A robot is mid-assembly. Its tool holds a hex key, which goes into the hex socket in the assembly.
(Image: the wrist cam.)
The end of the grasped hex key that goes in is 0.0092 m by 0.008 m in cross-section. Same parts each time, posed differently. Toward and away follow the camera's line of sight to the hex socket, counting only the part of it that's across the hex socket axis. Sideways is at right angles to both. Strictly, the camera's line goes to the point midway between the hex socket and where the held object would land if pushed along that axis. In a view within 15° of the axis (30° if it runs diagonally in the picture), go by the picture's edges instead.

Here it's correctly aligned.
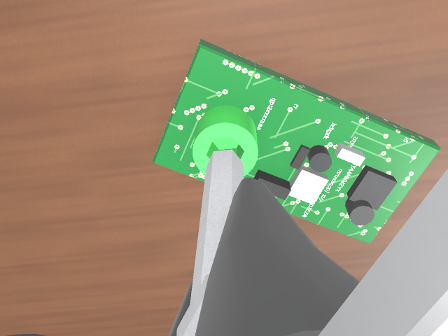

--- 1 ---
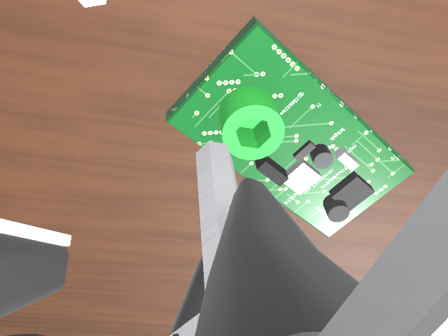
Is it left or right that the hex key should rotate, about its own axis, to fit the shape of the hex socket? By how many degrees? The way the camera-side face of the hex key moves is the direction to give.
Left, 2°
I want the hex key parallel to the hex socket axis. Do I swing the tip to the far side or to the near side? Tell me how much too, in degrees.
0°
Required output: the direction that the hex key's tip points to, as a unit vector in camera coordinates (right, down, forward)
[-0.09, -0.56, 0.82]

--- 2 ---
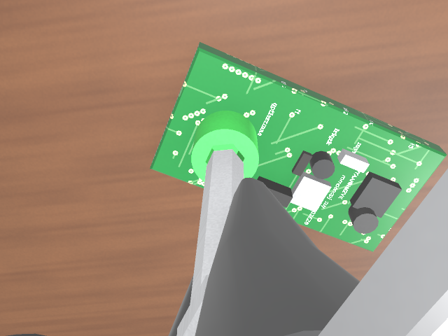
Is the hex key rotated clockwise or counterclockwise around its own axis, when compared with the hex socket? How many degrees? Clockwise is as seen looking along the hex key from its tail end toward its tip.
0°
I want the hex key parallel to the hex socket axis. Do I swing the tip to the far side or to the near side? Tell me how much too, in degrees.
0°
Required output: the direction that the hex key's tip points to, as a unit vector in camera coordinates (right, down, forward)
[0.02, -0.49, 0.87]

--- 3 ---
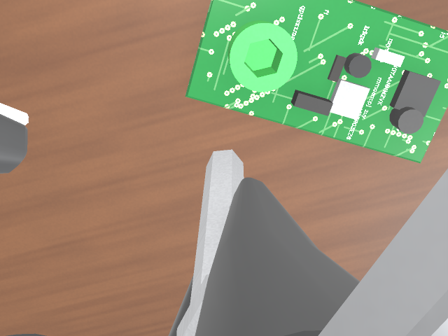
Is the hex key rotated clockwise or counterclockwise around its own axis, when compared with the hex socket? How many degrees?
Clockwise, 7°
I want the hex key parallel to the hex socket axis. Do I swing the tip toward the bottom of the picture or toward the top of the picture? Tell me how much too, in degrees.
Down, 8°
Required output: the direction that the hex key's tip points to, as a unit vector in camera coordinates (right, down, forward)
[0.02, -0.48, 0.87]

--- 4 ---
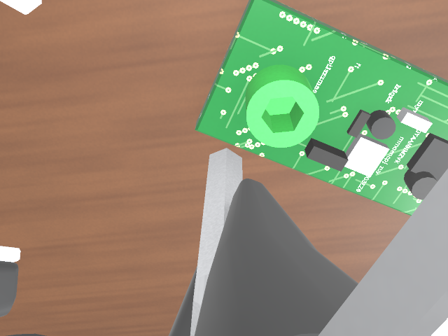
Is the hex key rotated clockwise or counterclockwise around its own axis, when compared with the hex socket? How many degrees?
Counterclockwise, 18°
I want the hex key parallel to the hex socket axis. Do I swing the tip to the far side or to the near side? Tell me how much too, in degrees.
0°
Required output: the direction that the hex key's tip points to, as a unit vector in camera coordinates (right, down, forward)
[0.02, -0.48, 0.87]

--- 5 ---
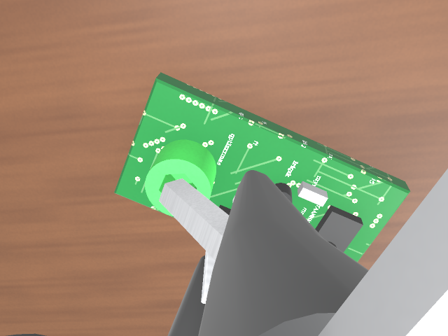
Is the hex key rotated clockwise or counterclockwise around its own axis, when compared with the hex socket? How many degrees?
0°
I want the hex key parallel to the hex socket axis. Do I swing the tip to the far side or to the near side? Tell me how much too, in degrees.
Near side, 22°
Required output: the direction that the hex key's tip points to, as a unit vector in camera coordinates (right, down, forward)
[-0.43, -0.26, 0.86]
